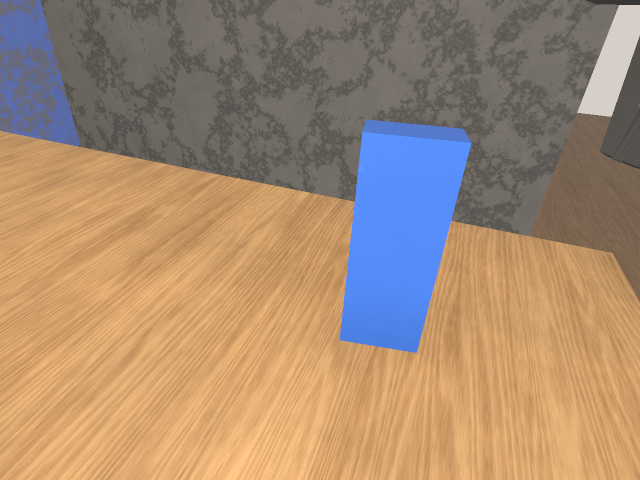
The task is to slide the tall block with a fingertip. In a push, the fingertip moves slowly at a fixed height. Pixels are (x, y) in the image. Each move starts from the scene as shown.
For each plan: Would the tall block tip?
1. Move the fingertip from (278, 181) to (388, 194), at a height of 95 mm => Yes.
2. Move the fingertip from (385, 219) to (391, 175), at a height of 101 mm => Yes.
